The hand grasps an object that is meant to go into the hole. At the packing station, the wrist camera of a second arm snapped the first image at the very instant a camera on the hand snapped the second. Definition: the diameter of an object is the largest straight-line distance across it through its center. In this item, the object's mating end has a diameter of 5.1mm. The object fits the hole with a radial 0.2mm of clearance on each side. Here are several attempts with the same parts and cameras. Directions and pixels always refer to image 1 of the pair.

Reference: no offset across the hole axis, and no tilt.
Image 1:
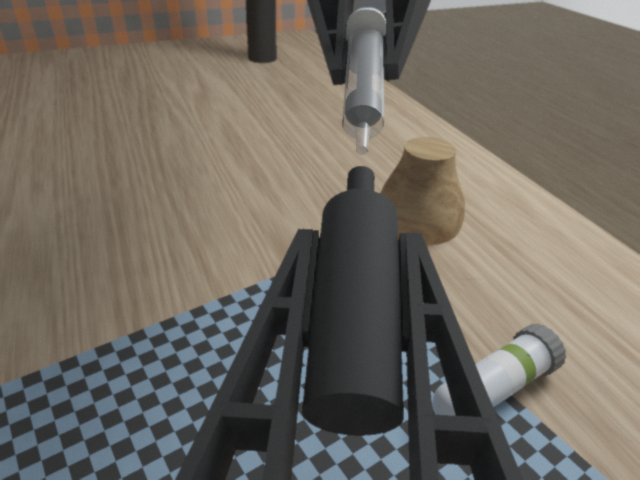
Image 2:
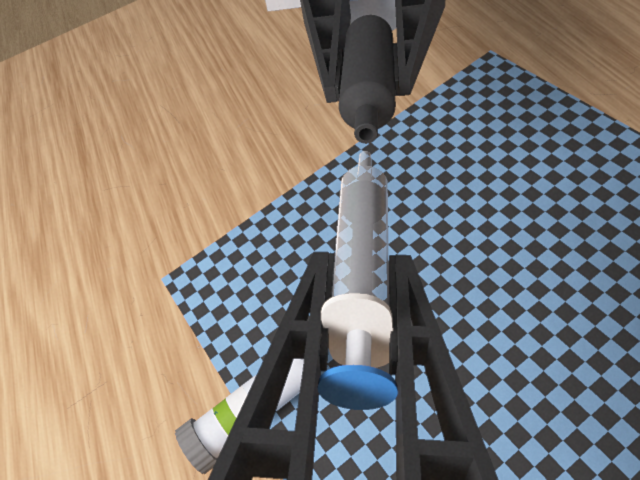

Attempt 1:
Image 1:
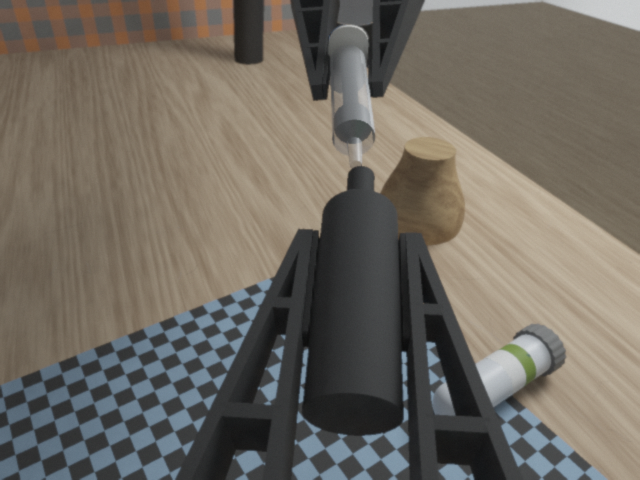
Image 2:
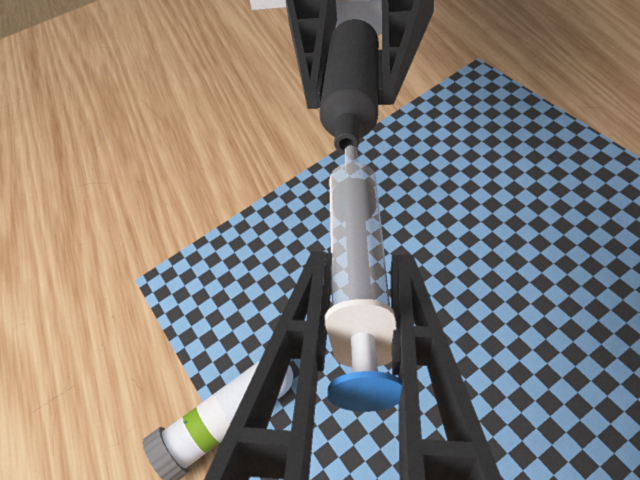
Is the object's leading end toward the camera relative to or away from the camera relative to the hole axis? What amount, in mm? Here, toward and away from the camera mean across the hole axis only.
toward, 0.5 mm
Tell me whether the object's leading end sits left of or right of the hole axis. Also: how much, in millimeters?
left, 1.8 mm
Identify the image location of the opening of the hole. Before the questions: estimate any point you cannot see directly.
(361, 175)
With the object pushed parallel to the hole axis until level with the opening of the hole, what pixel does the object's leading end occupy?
(355, 174)
